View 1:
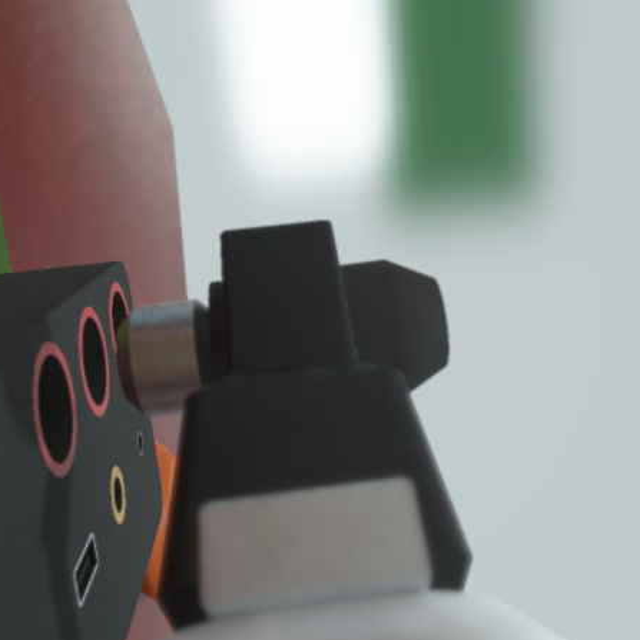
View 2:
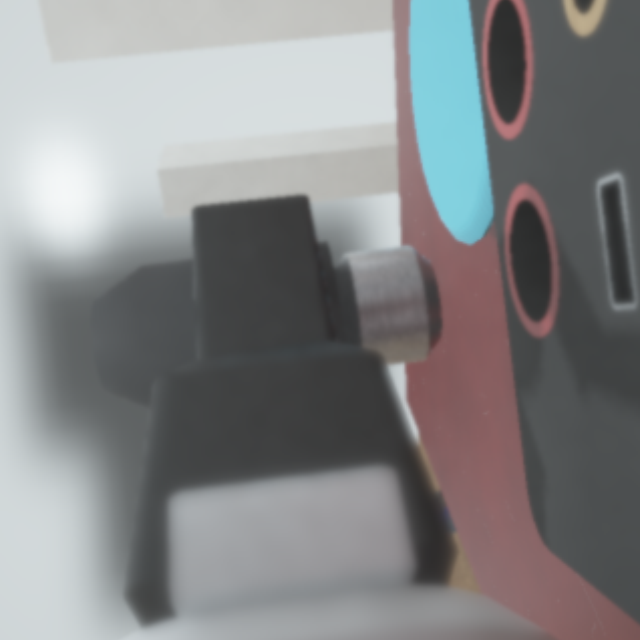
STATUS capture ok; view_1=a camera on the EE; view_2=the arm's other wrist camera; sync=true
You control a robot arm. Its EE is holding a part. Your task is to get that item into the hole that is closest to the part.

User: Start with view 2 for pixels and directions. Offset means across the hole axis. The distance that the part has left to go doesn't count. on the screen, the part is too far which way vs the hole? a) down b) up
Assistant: a

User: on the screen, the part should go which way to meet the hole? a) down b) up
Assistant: b

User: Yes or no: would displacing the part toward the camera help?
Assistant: Yes
